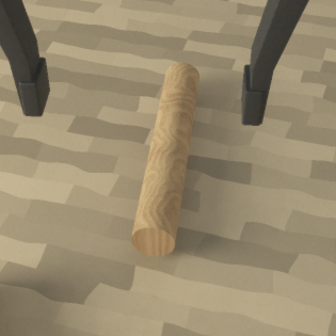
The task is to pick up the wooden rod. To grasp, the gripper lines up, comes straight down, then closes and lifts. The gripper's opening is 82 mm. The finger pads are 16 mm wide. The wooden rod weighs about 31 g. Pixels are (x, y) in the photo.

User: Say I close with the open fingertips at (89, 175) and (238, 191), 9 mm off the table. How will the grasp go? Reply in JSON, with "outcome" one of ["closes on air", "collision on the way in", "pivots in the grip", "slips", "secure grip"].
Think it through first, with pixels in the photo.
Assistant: Way in: clear.
The fingers overlap it by 13 mm from their tips.
Width at the pads: 21 mm
Once gripped, the pads press on it head-on.
Weight: about 31 g
Center of mass: (169, 148), 26 mm horizontally from the middle of where it's gripped
The pads can hold that.
Answer: {"outcome": "secure grip"}
